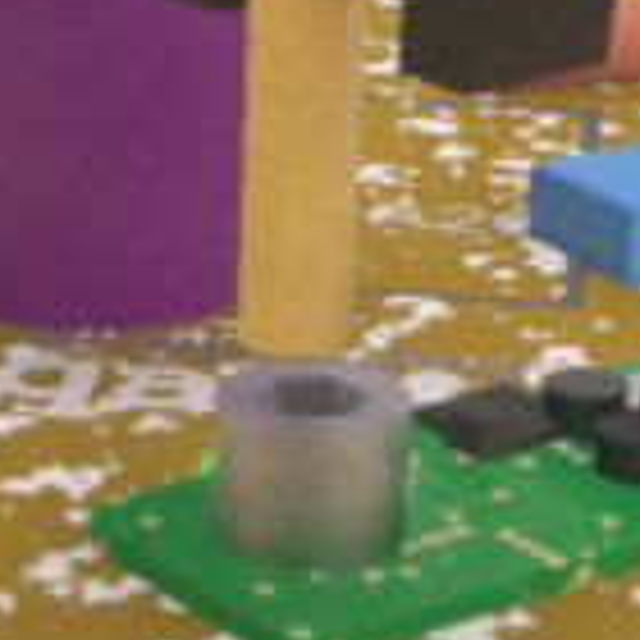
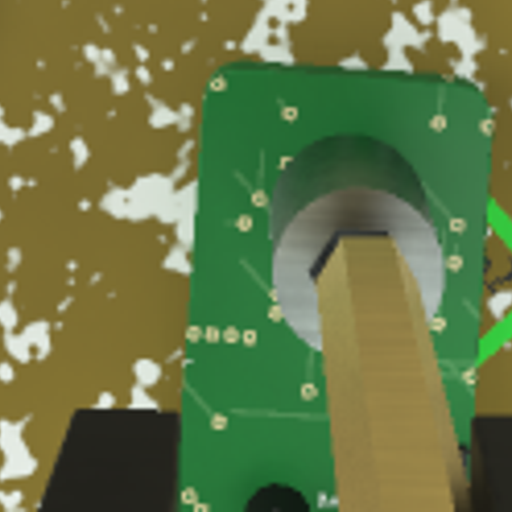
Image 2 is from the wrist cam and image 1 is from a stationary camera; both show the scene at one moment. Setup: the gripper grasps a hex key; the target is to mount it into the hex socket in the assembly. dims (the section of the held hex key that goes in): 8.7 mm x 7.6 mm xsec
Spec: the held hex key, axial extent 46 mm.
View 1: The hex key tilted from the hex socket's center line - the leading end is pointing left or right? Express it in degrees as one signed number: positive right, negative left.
0

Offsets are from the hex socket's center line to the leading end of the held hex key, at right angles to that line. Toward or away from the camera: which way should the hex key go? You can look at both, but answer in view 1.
Away from the camera

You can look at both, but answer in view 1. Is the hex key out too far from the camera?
No

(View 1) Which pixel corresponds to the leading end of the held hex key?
(294, 344)

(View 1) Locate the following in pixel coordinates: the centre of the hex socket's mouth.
(314, 396)

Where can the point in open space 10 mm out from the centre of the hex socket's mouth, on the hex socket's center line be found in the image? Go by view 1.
(319, 274)

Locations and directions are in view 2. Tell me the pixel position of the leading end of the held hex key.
(366, 279)

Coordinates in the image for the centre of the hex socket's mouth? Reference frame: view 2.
(358, 274)

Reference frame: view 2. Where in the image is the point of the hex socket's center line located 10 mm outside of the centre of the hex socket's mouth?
(369, 339)

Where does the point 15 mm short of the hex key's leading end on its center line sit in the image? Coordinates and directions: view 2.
(385, 387)

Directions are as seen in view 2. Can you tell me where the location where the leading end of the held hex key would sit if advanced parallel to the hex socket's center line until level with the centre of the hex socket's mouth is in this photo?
(361, 251)

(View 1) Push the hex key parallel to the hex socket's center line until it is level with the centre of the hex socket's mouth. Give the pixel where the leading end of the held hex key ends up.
(292, 401)
